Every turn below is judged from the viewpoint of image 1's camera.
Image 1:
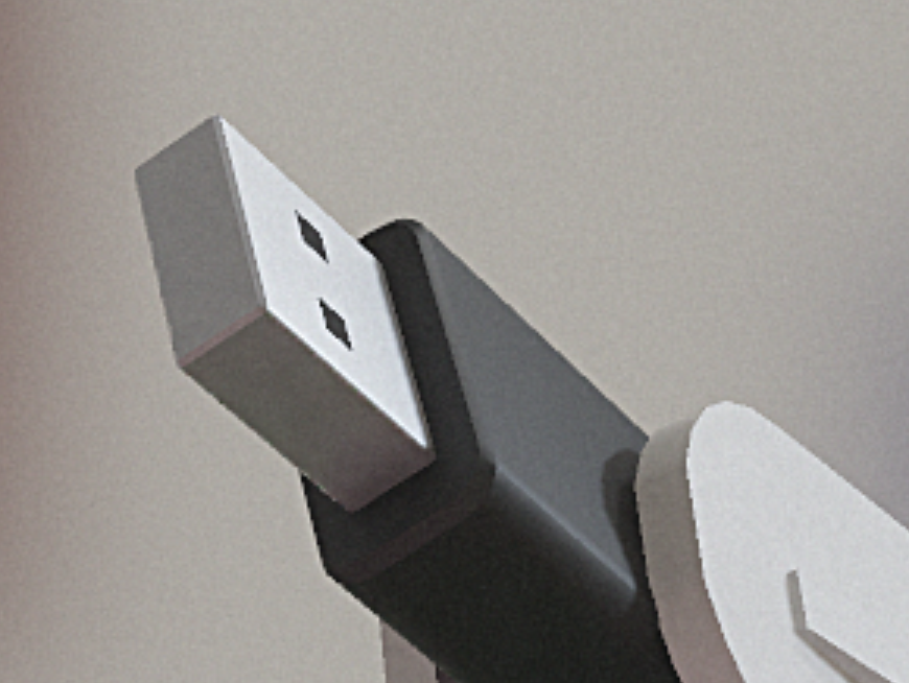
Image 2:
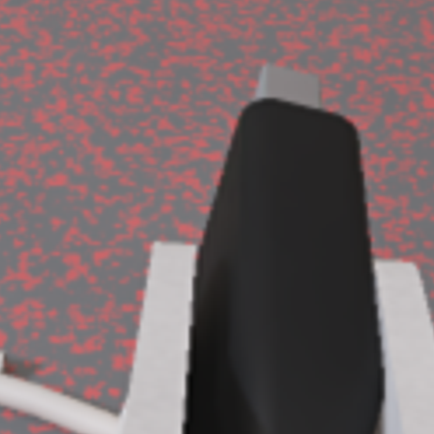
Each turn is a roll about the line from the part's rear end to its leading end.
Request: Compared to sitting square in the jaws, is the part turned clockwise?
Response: no
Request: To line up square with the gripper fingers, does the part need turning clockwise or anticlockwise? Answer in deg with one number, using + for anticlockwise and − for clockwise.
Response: -10
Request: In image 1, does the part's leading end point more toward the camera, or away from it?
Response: toward
